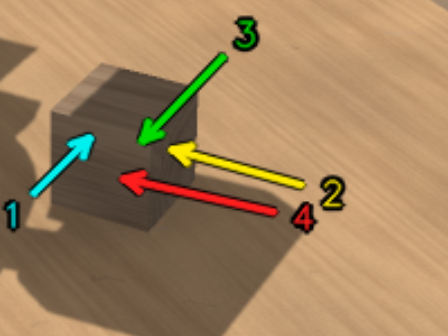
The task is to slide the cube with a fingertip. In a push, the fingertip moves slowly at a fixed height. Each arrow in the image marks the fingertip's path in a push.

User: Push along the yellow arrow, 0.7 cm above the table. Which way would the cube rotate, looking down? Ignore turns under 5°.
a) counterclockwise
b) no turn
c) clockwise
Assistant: a
